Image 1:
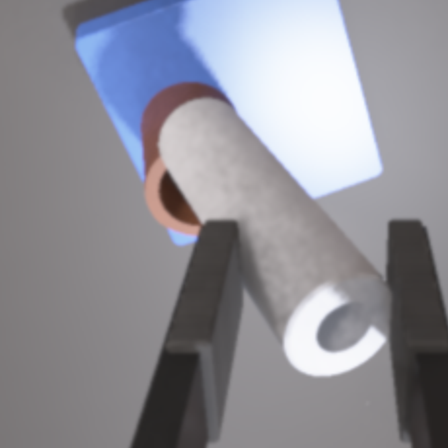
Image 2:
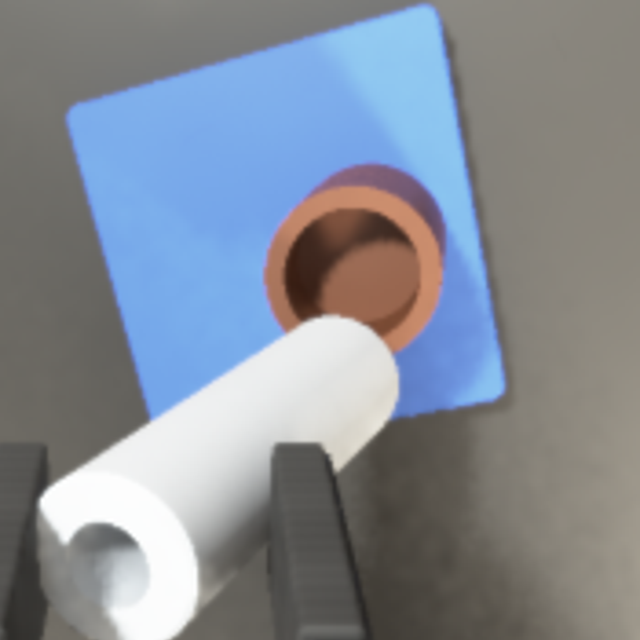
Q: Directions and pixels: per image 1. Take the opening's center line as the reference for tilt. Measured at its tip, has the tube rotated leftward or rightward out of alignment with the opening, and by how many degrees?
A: Leftward, 13°
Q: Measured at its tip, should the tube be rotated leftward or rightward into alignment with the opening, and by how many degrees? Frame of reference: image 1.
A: Rightward, 13°
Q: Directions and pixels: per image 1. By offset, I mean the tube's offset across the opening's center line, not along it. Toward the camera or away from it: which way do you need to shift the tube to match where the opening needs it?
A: Away
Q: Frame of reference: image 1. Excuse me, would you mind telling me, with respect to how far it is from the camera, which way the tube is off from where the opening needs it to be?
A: Too near the camera
